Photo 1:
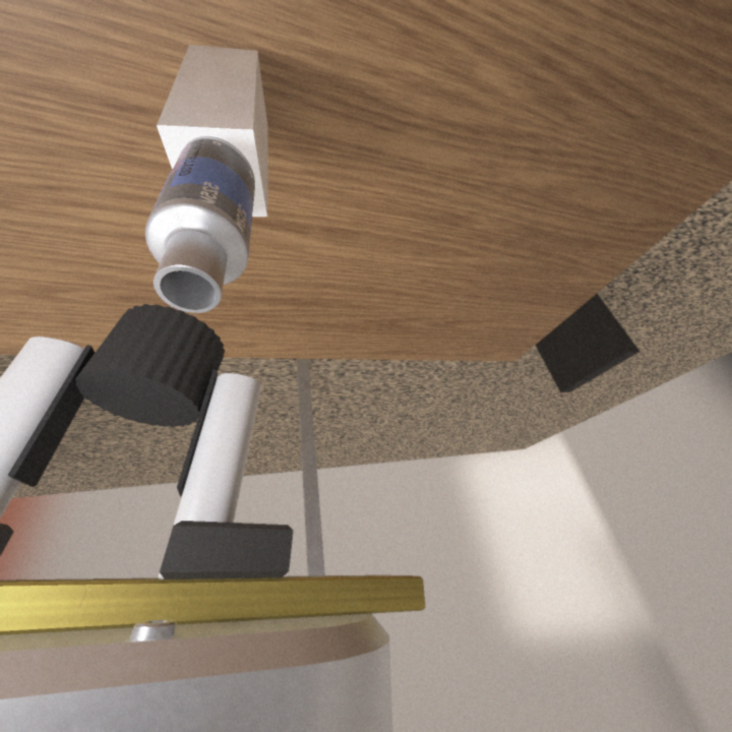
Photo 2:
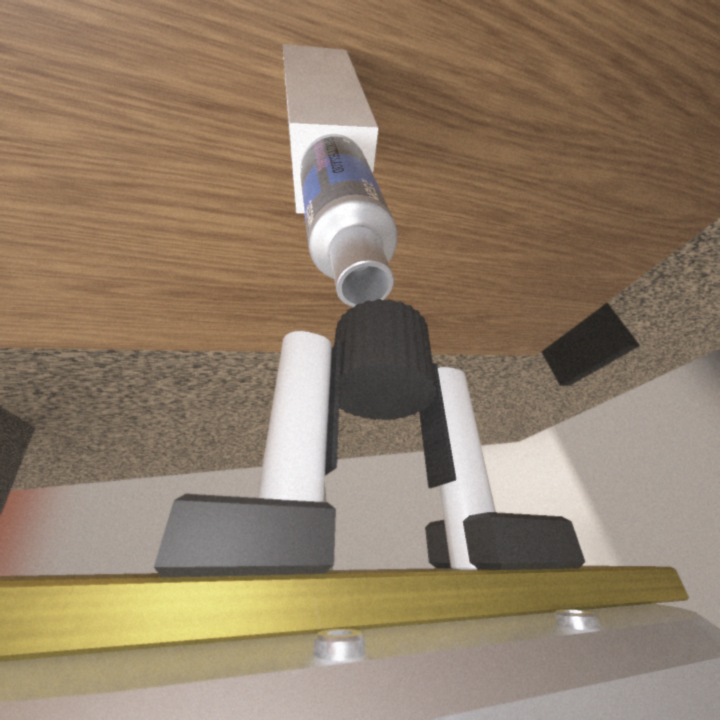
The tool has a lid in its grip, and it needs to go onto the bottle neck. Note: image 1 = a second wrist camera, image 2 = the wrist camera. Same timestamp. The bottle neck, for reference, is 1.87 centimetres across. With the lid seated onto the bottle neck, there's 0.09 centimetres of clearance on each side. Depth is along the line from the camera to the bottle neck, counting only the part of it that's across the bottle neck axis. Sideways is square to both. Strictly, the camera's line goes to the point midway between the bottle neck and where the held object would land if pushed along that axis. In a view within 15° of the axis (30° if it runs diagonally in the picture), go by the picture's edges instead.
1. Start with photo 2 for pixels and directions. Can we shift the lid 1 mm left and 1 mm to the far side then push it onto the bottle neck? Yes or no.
No. Tilt the lid's back end 11° right and 3° to the far side, pivoting on its leading end. Then make that move, and push it straight on.
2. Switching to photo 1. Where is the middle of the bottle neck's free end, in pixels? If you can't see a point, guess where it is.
[188, 291]
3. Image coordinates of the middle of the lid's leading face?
[176, 339]
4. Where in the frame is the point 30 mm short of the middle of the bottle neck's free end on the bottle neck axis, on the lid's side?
[168, 367]
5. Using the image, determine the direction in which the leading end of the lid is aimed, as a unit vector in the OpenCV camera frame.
[0.03, -0.79, 0.61]
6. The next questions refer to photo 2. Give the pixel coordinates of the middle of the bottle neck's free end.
[365, 286]
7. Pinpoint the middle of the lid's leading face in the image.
[381, 333]
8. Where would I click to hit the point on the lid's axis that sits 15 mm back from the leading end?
[381, 379]
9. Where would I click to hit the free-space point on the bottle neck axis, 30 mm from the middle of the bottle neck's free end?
[386, 361]
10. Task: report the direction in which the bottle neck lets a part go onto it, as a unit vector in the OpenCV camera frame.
[-0.17, -0.79, 0.59]
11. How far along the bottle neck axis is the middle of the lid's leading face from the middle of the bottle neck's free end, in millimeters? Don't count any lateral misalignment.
21 mm
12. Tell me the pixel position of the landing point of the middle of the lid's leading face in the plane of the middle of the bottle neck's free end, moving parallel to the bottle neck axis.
[367, 284]
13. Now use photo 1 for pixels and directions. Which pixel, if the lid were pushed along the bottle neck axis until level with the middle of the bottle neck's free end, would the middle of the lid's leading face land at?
[189, 289]
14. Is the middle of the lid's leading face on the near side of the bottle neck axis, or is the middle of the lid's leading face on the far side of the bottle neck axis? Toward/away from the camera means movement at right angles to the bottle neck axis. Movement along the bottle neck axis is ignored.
Near side
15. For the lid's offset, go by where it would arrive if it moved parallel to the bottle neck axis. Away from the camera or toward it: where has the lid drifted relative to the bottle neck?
Toward it
